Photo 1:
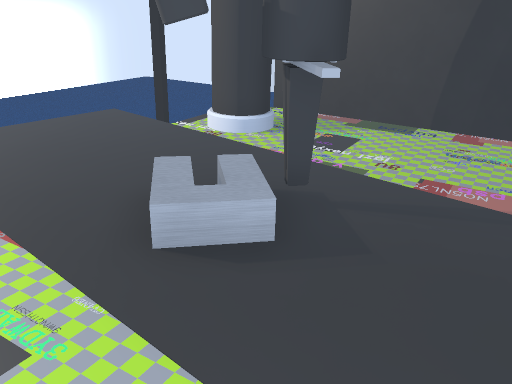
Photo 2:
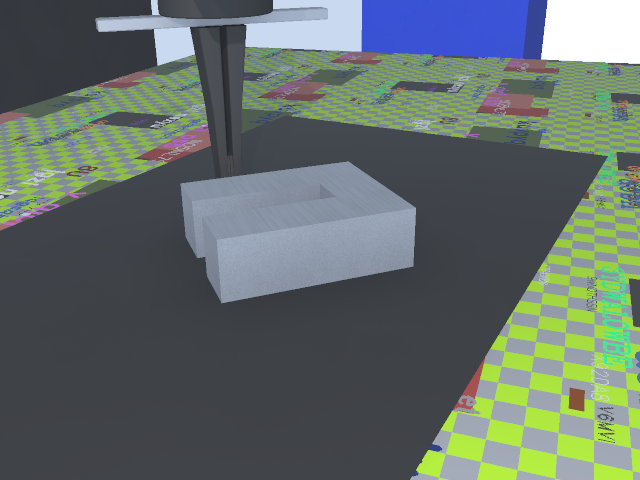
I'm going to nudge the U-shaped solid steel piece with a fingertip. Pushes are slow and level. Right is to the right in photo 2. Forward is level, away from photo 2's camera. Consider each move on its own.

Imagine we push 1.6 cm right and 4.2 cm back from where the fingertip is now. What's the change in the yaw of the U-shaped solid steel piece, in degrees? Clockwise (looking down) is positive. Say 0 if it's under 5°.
-8

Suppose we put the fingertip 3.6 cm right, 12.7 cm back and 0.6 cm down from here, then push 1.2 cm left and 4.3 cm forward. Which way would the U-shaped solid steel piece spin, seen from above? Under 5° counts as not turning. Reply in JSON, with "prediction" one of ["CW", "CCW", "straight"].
{"prediction": "CW"}

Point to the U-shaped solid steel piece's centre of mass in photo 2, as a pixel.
(299, 222)

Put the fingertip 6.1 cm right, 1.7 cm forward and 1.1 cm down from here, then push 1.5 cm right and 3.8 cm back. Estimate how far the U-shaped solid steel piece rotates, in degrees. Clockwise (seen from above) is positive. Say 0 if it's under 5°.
16

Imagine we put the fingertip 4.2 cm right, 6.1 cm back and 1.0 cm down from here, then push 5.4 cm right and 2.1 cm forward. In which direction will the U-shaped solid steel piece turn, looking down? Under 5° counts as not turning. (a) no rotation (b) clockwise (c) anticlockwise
a

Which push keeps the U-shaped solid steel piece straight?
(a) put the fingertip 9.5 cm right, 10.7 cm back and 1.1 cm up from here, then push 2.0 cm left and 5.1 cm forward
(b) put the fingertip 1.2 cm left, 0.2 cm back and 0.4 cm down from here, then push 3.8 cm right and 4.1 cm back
(b)

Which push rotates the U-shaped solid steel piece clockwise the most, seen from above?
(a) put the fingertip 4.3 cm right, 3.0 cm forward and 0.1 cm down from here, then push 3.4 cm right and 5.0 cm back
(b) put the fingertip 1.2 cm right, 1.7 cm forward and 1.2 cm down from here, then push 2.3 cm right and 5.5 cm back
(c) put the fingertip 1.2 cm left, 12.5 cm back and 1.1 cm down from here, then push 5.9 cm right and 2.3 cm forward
(a)

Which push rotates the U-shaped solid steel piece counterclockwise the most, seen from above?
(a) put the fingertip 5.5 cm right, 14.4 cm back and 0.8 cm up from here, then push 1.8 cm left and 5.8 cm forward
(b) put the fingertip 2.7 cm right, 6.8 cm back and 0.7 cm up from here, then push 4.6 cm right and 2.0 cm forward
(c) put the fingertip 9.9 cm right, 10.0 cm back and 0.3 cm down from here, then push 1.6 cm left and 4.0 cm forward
(c)

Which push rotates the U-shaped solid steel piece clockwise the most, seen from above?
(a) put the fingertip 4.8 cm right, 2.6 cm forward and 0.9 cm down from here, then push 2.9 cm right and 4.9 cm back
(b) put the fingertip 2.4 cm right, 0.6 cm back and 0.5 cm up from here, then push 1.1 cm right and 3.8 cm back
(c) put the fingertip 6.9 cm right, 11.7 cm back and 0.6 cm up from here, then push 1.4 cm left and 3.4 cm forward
(a)

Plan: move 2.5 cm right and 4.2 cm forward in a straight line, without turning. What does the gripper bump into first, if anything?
Nothing
